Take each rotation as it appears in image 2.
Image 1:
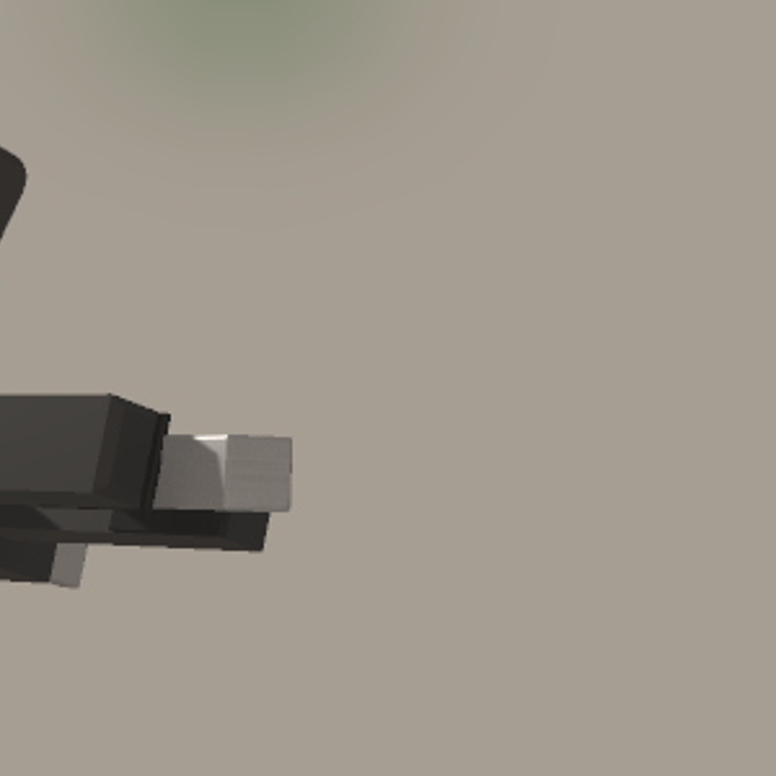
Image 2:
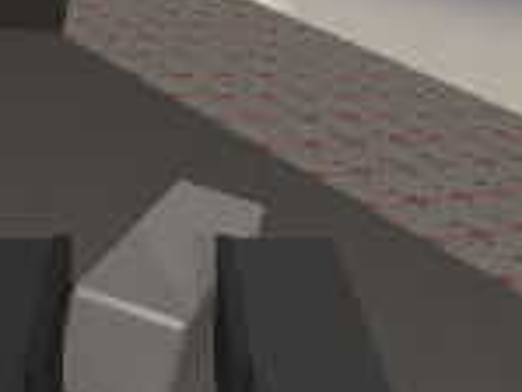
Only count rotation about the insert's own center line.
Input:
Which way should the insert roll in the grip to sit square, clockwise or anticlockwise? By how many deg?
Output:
anticlockwise, 13 deg

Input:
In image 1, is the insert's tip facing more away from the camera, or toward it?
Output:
toward
